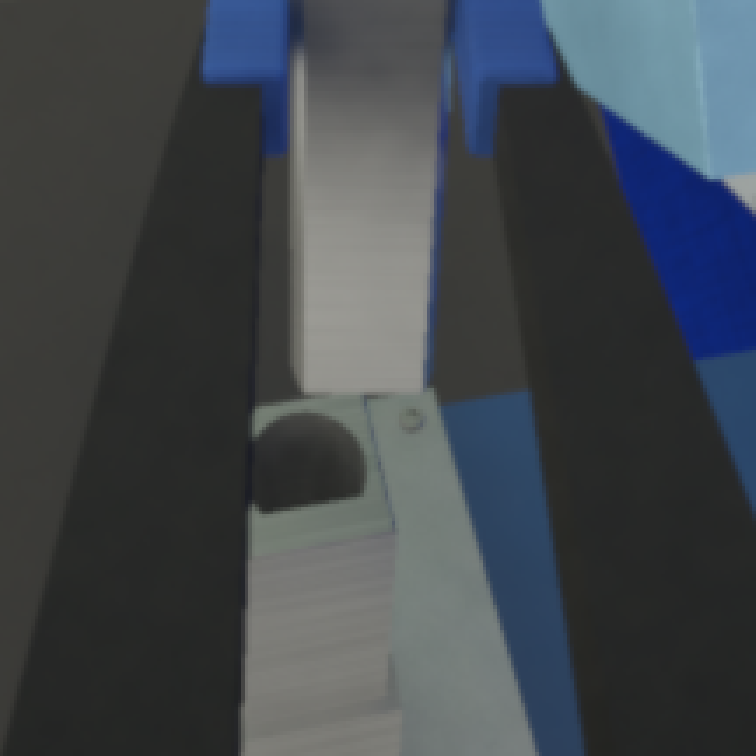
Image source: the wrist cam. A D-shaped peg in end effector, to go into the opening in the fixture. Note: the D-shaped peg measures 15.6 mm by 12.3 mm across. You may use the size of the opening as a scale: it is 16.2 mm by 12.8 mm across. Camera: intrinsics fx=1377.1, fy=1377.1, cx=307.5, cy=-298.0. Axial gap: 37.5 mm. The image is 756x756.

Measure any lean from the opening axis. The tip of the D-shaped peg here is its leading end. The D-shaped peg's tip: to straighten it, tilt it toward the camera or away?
Away, by 2°.

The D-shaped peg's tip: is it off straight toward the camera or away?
Toward, by 2°.

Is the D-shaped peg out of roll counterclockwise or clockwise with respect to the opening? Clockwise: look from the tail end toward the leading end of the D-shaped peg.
clockwise

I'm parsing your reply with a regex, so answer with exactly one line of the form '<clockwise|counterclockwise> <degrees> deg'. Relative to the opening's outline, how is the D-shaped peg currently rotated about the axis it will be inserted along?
clockwise 11 deg

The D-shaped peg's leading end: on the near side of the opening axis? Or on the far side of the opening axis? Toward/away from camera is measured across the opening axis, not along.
near side

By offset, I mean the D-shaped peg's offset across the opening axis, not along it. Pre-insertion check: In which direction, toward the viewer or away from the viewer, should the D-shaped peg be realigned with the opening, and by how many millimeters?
Away from the viewer, 9.0 mm
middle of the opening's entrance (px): (305, 470)
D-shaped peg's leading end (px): (362, 357)
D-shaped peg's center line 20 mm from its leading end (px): (365, 232)
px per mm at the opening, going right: 7.6
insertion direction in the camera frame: [-0.01, 0.86, 0.51]
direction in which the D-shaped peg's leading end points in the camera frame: [0.00, 0.88, 0.47]
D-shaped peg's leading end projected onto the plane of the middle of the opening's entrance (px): (354, 543)
